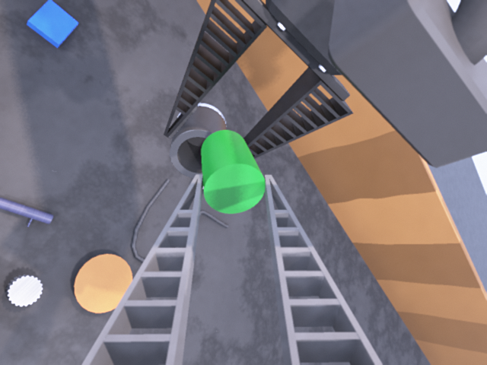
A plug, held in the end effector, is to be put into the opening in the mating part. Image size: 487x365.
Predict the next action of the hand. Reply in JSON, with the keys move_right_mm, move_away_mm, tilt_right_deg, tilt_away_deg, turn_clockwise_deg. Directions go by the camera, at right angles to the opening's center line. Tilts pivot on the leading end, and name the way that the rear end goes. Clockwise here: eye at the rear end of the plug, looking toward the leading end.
{"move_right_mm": -15.8, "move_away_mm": 23.2, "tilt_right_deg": -7, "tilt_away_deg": 1, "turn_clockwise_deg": 0}

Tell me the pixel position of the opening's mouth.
[198, 155]

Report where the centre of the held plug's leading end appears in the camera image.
[224, 150]

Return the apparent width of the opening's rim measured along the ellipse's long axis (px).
43 px

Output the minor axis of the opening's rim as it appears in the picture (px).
36 px

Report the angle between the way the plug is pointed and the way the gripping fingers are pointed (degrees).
10 degrees

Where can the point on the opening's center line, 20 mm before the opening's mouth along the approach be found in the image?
[197, 172]

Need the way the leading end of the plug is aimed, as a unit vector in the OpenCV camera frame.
[-0.19, -0.58, 0.79]

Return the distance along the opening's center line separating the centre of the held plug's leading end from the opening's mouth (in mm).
30.5 mm

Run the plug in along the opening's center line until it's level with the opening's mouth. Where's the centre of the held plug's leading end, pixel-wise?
[223, 126]
